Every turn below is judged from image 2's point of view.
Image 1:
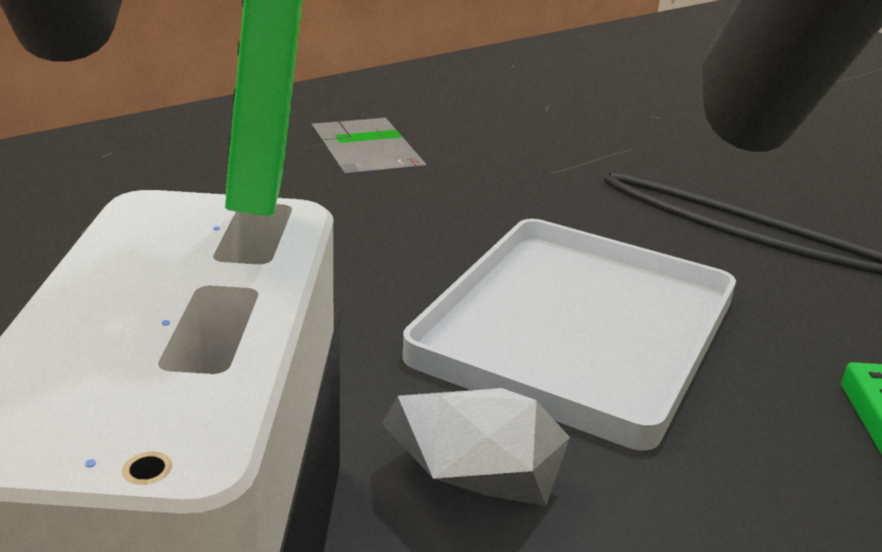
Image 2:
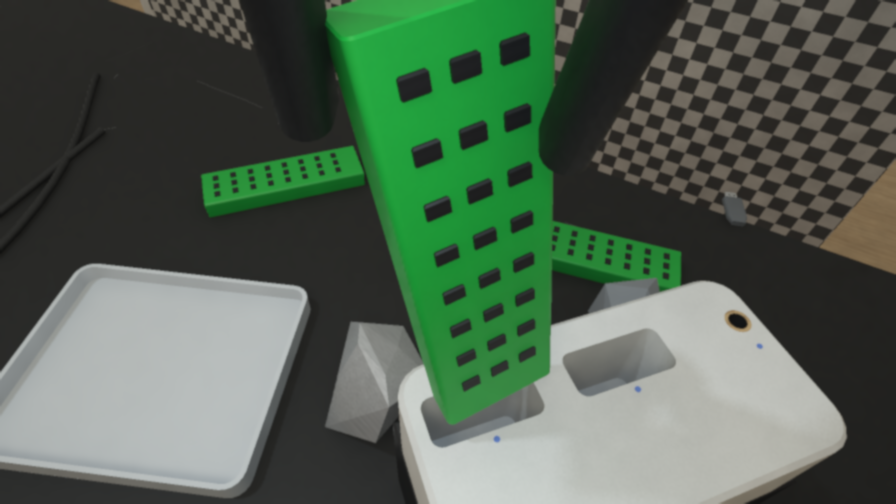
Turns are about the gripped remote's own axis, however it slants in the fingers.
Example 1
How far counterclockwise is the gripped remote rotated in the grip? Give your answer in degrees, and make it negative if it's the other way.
29
